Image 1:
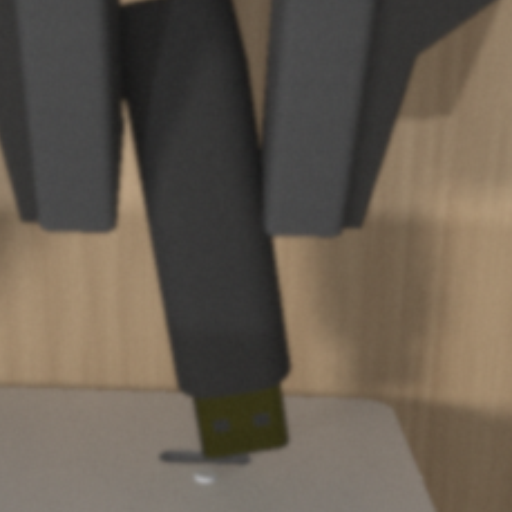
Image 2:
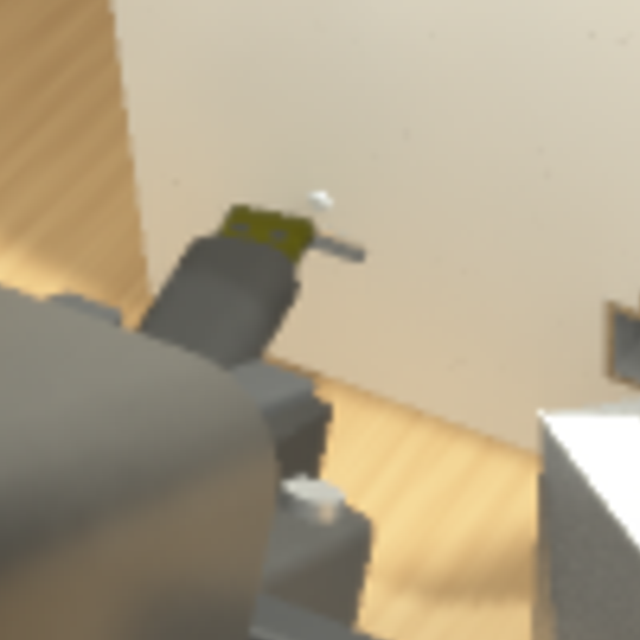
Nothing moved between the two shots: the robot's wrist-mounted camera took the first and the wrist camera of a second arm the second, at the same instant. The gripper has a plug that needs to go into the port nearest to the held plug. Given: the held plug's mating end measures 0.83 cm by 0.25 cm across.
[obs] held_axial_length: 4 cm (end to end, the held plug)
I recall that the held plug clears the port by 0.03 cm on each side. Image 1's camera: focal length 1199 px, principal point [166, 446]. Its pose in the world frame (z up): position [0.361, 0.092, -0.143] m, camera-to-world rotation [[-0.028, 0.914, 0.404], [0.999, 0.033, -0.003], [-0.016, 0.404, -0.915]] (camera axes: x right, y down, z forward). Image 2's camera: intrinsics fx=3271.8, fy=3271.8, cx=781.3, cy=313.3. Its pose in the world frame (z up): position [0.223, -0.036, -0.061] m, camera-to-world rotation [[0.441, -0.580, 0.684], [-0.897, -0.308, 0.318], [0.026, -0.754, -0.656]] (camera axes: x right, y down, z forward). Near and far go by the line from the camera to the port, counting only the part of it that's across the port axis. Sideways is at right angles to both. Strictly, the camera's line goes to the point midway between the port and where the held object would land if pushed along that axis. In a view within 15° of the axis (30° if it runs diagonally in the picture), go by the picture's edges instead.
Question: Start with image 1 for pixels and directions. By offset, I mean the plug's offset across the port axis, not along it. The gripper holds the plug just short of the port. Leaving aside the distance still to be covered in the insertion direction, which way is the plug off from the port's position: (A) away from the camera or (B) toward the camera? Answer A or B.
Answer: B

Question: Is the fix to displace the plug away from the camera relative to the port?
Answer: Yes

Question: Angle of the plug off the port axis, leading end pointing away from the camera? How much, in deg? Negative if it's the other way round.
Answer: 1

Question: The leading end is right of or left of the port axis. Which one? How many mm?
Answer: 3.8 mm right

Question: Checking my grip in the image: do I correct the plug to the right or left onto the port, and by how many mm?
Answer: Left, 3.8 mm
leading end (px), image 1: [246, 449]
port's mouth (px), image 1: [205, 457]
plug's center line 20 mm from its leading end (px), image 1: [212, 241]
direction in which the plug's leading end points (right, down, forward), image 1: [0.17, 0.90, 0.40]
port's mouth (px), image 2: [323, 239]
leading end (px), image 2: [274, 220]
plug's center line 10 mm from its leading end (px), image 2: [231, 290]
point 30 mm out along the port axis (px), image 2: [128, 443]
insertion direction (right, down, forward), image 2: [0.44, -0.58, 0.68]
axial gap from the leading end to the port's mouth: 1.9 mm
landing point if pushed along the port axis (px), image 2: [286, 207]
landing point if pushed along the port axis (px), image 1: [245, 468]

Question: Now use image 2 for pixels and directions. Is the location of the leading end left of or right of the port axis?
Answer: left

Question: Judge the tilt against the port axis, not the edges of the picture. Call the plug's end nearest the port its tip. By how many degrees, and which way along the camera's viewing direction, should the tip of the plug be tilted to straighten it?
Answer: 7° toward the camera
